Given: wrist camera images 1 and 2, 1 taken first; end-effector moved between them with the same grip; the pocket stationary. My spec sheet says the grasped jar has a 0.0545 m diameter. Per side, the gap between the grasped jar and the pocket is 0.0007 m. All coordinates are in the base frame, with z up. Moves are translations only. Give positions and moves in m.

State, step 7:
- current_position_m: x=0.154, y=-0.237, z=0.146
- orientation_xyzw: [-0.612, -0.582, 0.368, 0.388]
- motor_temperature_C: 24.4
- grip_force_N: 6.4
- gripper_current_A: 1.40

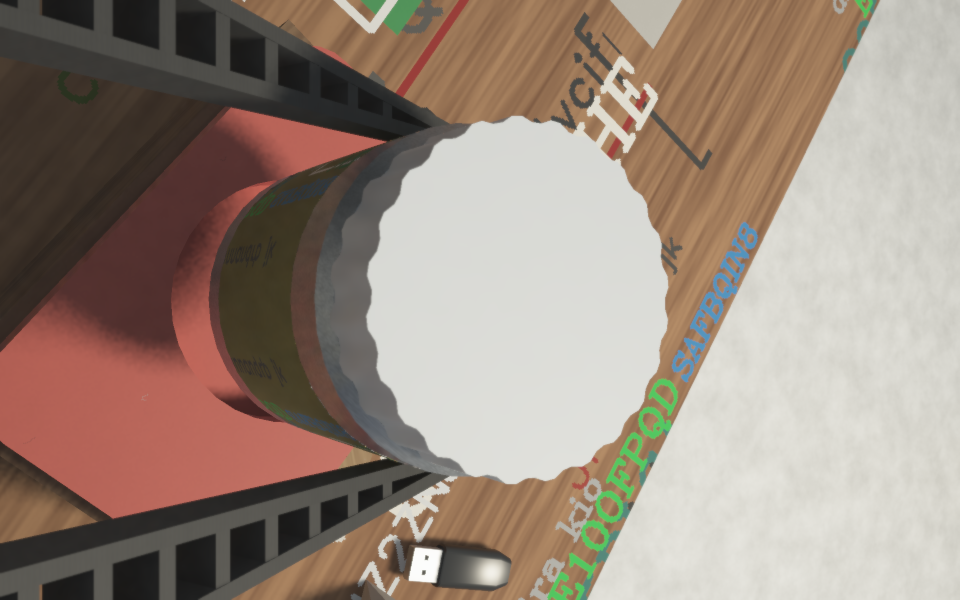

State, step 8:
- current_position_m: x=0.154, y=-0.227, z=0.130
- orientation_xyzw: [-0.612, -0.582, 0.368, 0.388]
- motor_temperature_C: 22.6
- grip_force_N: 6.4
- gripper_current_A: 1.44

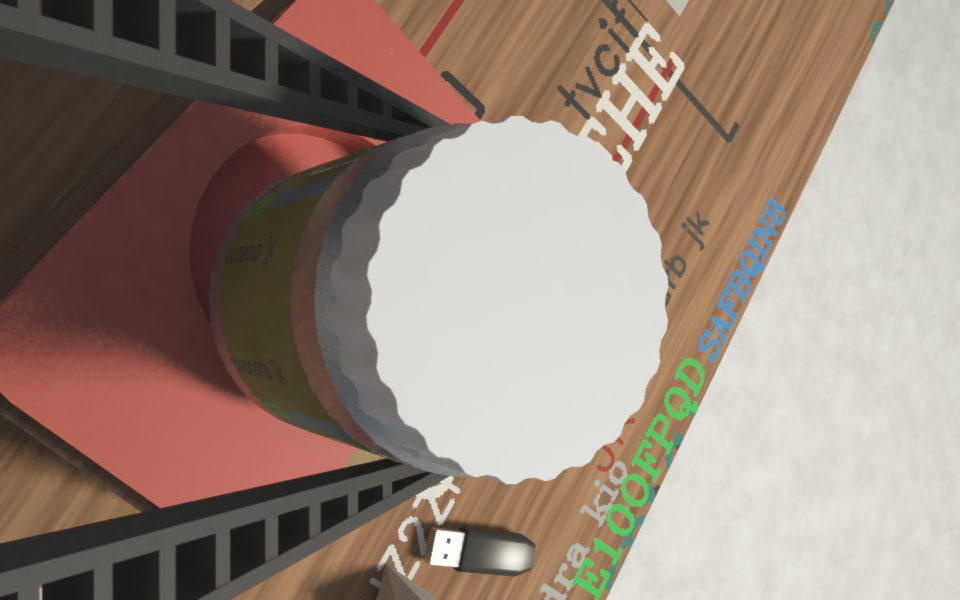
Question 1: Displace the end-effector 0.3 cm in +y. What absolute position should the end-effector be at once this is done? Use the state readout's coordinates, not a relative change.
x=0.154, y=-0.224, z=0.130

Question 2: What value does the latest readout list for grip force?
6.4 N
